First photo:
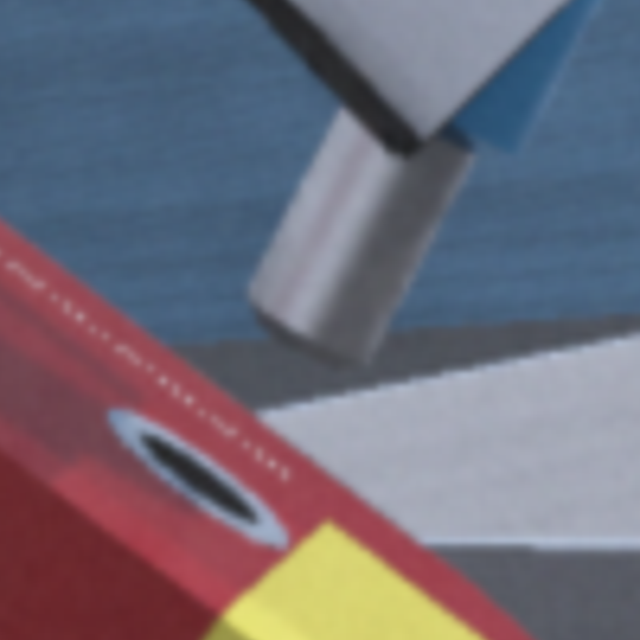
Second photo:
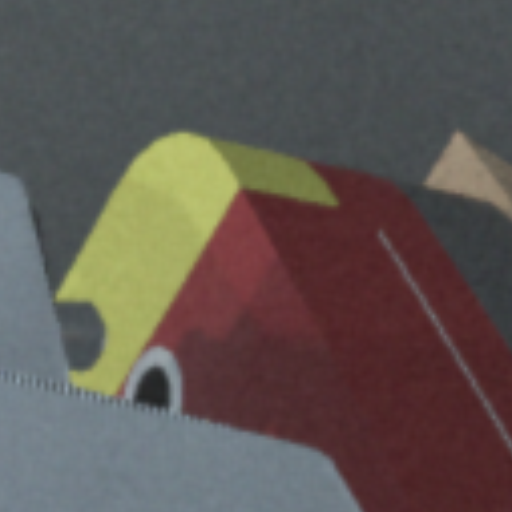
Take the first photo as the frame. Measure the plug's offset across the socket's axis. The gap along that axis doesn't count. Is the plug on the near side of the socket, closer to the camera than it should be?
Yes
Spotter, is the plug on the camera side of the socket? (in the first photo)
Yes
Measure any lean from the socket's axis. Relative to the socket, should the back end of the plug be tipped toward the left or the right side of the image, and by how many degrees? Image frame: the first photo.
Toward the right side, 8 degrees
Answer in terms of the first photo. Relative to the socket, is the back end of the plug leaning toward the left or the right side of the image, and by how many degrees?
Toward the left side, 8 degrees
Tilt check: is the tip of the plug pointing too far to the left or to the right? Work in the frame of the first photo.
right
